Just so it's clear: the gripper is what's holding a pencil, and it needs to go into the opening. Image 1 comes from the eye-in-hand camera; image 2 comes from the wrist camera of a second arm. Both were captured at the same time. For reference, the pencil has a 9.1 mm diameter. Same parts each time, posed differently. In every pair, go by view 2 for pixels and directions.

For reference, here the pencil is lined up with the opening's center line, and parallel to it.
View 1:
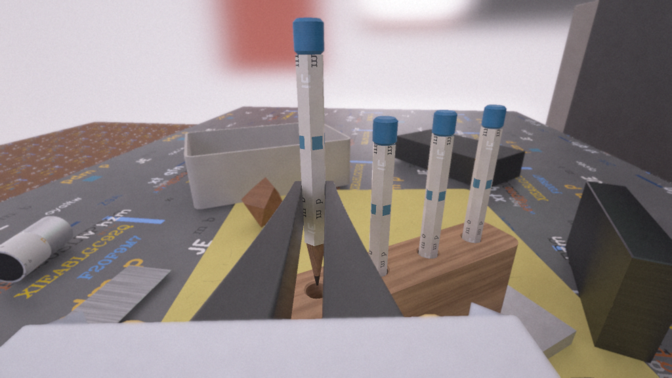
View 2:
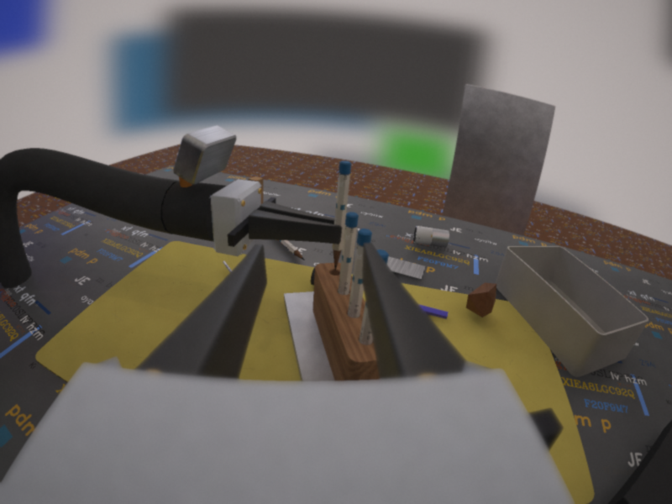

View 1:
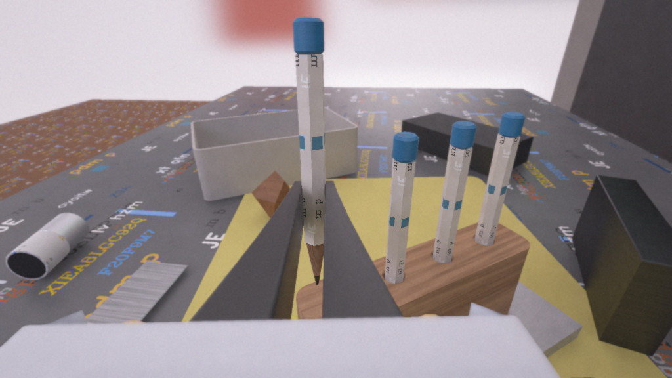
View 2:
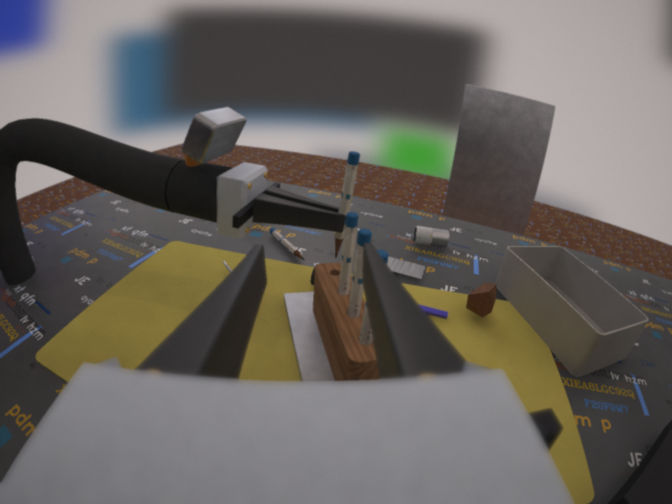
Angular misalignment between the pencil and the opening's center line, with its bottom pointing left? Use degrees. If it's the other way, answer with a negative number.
4
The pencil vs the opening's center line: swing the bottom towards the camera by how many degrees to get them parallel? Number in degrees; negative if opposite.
1
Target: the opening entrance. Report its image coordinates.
(335, 272)
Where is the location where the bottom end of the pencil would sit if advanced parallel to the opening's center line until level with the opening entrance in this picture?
(334, 267)
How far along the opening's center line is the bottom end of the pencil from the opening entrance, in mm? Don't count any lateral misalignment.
9 mm

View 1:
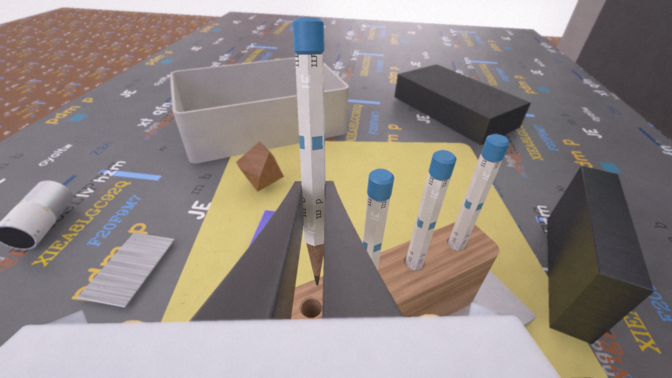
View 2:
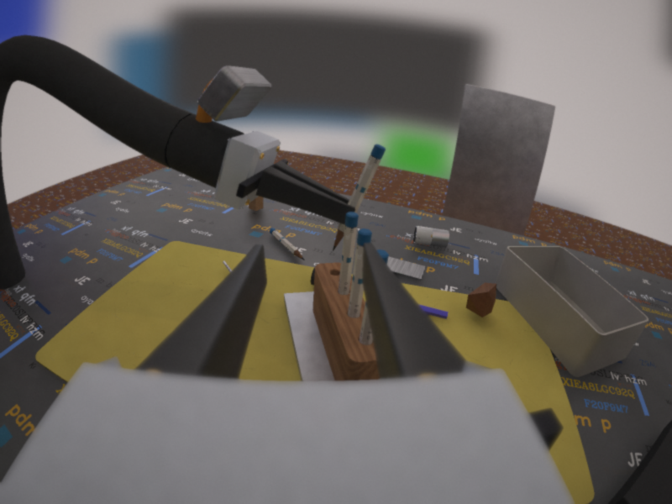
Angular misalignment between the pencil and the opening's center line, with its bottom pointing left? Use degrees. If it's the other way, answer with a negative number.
17
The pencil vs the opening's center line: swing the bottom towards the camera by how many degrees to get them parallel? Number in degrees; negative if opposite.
2
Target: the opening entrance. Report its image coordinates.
(335, 272)
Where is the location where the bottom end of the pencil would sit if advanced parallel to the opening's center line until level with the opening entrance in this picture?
(331, 273)
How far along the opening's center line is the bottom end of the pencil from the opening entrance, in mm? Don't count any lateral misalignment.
22 mm

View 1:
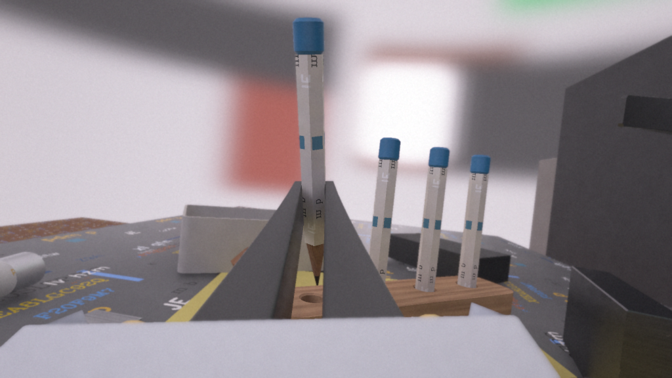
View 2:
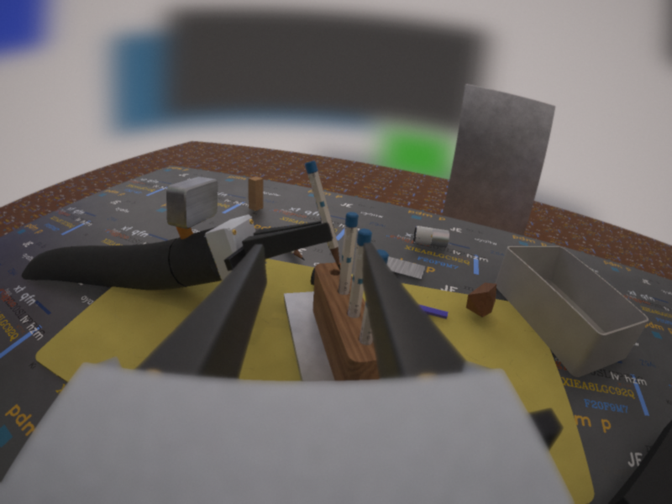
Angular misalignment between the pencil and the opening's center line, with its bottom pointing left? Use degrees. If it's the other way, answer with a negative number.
-20
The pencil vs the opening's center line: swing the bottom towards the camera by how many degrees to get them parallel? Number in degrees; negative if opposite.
-10
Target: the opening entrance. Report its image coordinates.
(335, 272)
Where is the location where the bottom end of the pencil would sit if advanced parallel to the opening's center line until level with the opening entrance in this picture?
(339, 273)
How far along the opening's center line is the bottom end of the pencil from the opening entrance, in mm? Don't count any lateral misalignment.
4 mm

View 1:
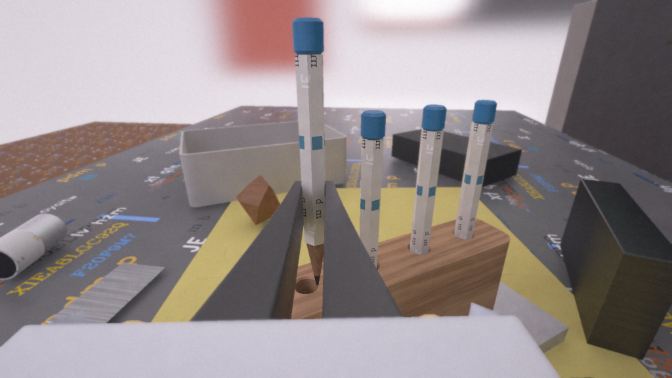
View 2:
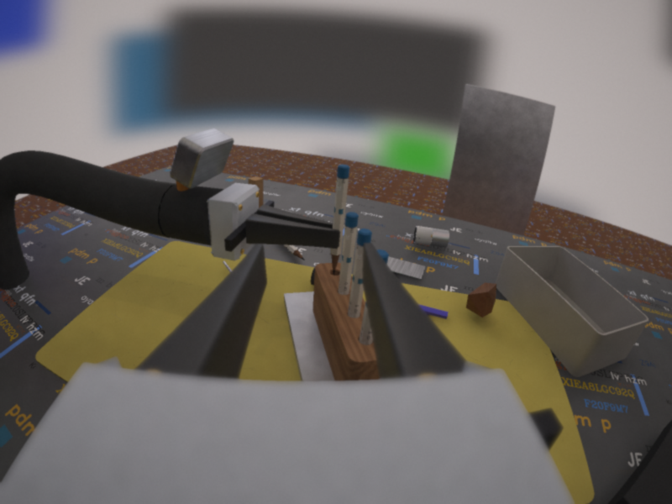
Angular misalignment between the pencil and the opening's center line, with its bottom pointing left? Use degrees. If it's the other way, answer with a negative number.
0
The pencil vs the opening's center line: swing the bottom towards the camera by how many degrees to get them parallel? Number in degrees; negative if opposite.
0
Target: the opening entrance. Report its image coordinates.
(335, 272)
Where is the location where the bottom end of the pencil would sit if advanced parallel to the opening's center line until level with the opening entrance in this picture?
(333, 274)
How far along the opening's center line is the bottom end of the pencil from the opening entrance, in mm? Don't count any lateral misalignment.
0 mm

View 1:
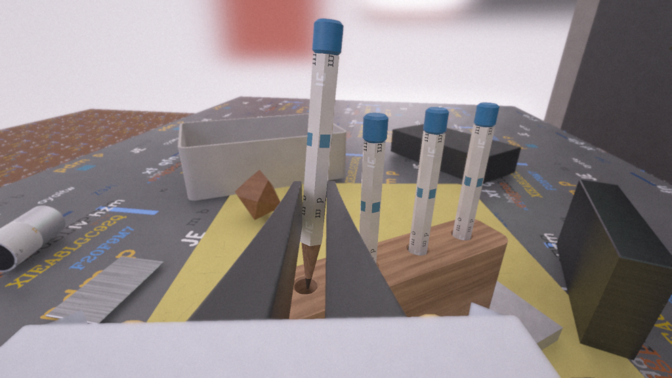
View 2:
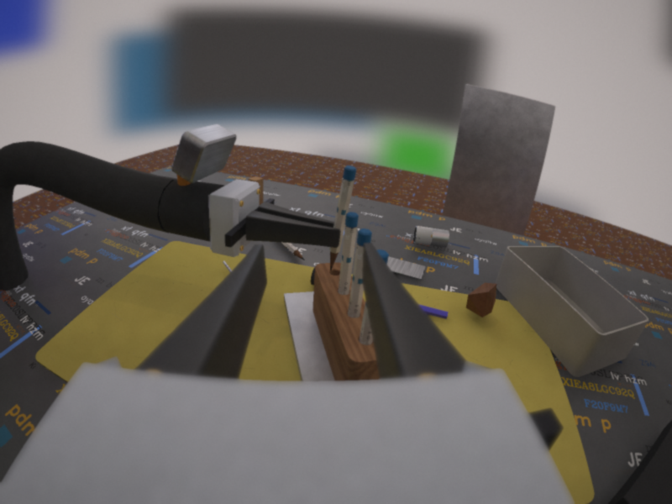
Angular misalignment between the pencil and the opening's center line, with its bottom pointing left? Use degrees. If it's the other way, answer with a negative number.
5
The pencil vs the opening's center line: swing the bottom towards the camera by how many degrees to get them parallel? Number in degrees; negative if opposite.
6
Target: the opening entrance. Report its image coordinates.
(335, 272)
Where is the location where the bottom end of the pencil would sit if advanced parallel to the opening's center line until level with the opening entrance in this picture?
(330, 271)
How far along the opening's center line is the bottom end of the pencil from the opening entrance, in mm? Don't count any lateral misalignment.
2 mm
